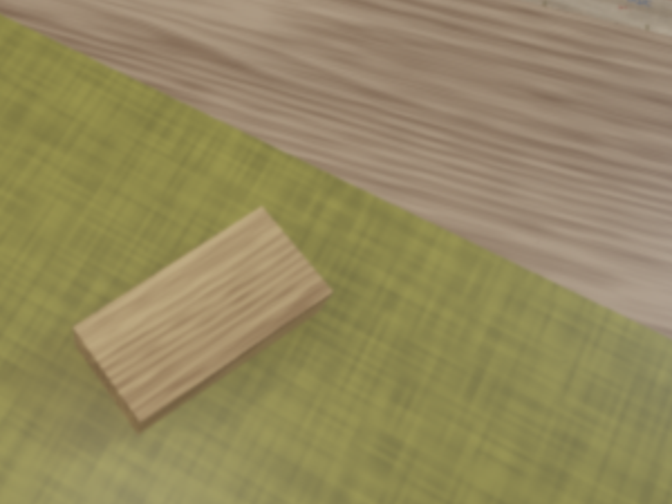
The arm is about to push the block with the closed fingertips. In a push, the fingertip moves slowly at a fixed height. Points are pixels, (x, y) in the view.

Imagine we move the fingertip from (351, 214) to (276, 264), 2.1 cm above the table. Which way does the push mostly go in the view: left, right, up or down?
left

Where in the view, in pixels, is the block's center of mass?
(200, 319)

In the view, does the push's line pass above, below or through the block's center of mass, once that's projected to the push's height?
Through it

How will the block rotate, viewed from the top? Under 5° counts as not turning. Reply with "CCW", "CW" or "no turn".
no turn
